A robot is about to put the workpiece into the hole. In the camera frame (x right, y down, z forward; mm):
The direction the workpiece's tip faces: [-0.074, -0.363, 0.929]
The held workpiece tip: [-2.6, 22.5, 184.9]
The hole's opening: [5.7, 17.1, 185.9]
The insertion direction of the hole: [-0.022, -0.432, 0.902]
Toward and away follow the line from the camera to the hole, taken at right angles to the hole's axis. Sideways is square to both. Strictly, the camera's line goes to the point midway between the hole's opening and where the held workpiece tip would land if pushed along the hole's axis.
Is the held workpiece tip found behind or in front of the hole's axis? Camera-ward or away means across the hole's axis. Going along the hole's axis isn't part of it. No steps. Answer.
Behind
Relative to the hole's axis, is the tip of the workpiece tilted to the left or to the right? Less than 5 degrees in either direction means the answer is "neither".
neither
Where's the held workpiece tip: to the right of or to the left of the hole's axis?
Left
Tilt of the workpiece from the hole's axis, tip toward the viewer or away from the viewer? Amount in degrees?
4.1 degrees away
